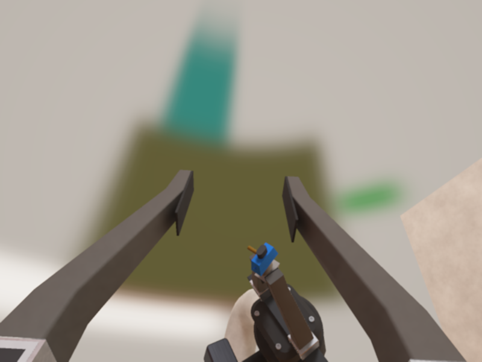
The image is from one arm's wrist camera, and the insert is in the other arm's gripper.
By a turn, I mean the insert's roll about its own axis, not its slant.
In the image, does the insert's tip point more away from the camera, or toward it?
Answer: Toward
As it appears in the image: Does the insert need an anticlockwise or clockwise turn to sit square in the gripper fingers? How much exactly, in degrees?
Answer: Clockwise, 17.8°
